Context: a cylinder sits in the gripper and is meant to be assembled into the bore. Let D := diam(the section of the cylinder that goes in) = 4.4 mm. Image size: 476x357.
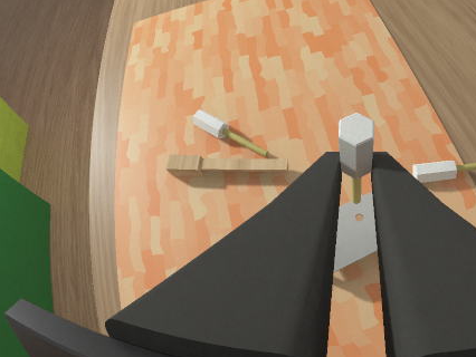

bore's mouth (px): [359, 217]
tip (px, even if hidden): [356, 200]
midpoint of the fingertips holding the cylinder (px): [356, 164]
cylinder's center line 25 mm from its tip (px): [356, 179]
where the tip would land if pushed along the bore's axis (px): [356, 219]
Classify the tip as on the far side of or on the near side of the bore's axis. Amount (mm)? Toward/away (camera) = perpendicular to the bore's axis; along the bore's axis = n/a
near side, 1 mm
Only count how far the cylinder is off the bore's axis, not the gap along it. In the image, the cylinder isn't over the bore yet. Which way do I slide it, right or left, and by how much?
Right, 2 mm
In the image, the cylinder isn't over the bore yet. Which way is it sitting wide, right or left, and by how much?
Left, 2 mm
